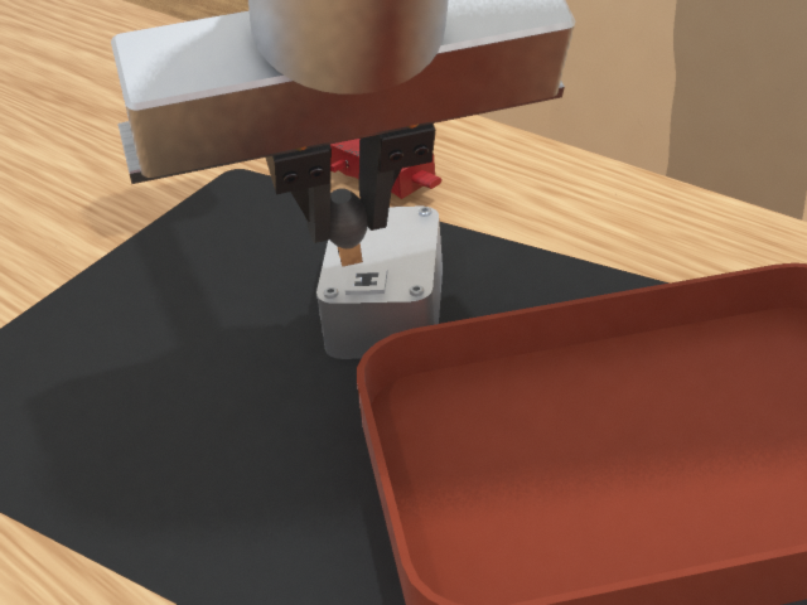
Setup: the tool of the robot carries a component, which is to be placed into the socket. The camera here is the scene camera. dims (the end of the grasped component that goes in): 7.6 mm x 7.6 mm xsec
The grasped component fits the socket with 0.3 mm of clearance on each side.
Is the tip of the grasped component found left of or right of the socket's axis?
left

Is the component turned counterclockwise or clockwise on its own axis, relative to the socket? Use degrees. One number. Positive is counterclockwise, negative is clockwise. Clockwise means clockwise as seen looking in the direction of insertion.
16

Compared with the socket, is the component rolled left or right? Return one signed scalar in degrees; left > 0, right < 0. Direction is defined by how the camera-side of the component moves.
-16

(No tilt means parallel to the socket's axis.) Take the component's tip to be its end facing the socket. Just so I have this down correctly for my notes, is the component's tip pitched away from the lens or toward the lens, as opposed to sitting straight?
Away

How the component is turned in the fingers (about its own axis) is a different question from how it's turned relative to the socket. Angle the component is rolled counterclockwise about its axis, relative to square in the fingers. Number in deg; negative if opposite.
-5

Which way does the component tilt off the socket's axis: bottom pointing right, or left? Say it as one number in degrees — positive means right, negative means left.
1

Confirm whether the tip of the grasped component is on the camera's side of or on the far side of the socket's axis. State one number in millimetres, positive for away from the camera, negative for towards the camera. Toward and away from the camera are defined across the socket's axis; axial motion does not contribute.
0.5

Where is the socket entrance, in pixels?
(366, 279)

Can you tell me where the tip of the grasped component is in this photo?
(350, 257)

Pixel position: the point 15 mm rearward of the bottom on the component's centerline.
(345, 226)

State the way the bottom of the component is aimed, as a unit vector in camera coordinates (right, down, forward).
[0.08, 0.69, 0.72]

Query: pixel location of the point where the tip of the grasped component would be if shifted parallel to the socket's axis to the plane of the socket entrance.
(353, 279)

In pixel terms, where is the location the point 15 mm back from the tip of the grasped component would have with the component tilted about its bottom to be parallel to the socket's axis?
(346, 221)
